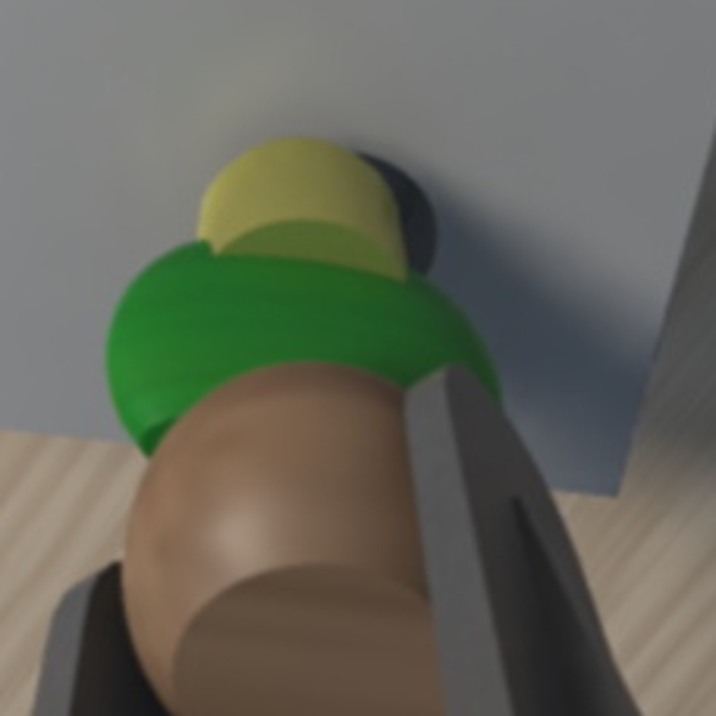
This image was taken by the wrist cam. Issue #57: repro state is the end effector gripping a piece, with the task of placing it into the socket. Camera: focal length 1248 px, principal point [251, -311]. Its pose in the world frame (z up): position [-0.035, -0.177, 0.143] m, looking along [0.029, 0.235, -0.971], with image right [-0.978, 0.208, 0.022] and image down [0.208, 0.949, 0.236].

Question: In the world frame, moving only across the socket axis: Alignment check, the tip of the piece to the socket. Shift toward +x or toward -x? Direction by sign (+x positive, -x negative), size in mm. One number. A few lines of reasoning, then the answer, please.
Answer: Move to the right ≈ 2.9 mm, along [-1.00, 0.10, 0.00]
Move further from the camera ≈ 4.3 mm, along [0.10, 1.00, 0.00]
x: 2.9 × -1.0 + 4.3 × 0.1 = -2.5 mm
Answer: -2.5
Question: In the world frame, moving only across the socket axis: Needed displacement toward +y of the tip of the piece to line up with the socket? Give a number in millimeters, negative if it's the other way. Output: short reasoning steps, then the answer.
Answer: Move to the right ≈ 2.9 mm, along [-1.00, 0.10, 0.00]
Move further from the camera ≈ 4.3 mm, along [0.10, 1.00, 0.00]
y: 2.9 × 0.1 + 4.3 × 1.0 = 4.6 mm
Answer: 4.6
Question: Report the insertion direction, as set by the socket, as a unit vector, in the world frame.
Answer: [0.00, 0.00, -1.00]
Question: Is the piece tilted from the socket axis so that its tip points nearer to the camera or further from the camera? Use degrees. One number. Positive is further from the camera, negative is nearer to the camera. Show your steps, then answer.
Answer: Tip at [298, 210]
30 mm back along its center line: [312, 557]
If it were straight, that would be at [328, 548]
The difference has a component of 7.4 px further from the camera
At about 14.18 px/mm, that's 7.4 / 14.18 = 0.5 mm
Its rear end leans asin(0.5 / 30) = 1° that way, so its tip points nearer to the camera
Answer: -1
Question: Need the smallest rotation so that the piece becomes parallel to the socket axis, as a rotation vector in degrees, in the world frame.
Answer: [1, -2, 0]
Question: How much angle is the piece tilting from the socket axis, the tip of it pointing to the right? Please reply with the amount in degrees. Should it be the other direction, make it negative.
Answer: 2
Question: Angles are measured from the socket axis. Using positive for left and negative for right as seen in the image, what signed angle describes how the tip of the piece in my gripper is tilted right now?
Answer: -2°
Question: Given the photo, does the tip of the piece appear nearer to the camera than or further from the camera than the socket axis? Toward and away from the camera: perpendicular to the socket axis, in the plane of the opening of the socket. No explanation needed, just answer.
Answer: Nearer
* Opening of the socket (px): [337, 240]
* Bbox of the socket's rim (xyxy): [237, 151, 437, 325]
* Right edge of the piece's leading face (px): [382, 202]
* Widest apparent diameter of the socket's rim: 200 px
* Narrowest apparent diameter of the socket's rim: 172 px
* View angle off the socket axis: 38 deg
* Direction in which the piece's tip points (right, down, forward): [0.01, -0.26, 0.97]
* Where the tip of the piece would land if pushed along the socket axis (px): [297, 198]
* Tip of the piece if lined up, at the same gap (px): [339, 252]
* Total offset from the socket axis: 5.2 mm
